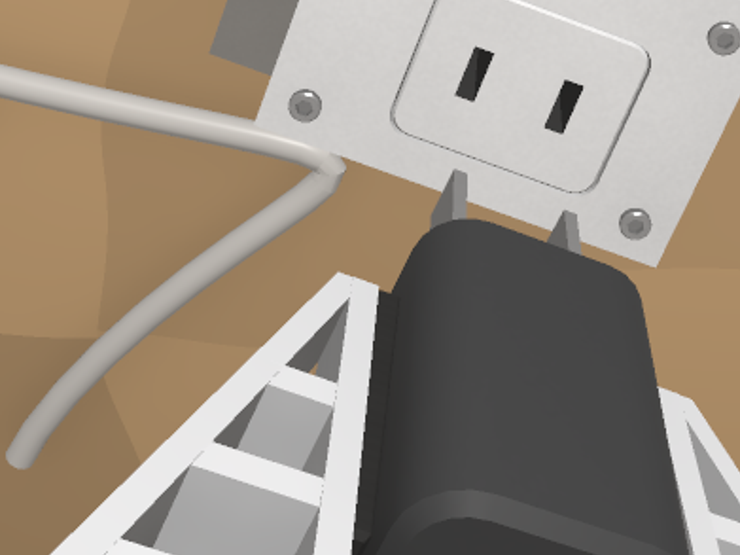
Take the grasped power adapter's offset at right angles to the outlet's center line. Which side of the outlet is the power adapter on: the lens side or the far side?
the lens side
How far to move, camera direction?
1 mm away from the camera.
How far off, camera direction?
1 mm too close to the camera.
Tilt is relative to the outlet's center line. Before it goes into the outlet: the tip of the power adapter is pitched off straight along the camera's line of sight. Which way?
Toward the lens
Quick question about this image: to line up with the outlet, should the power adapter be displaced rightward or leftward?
It should be displaced rightward.
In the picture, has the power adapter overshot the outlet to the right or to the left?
It has overshot to the left.
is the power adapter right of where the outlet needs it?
no
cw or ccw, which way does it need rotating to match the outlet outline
ccw
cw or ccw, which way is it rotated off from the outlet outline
cw
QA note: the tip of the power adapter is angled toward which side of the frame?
Left
